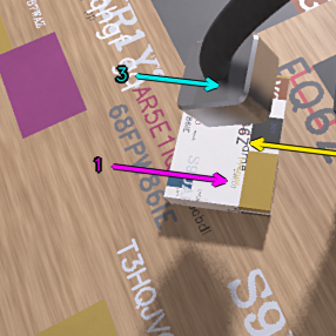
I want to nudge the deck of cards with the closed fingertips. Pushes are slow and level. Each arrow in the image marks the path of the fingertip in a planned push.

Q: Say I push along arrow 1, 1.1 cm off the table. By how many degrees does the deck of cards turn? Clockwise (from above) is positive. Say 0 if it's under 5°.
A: -33
